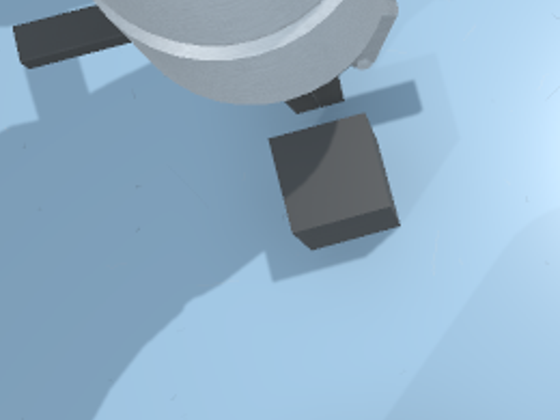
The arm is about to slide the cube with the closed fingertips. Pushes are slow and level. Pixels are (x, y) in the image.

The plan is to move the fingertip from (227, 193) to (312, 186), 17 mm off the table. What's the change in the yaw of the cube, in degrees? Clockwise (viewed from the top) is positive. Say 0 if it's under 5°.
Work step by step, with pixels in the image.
In the image, it goes mostly right.
The center of mass is at (337, 184).
The push's line passes through the center of mass.
Pushing right, through the center of mass, slides it with almost no turn.
Answer: 0
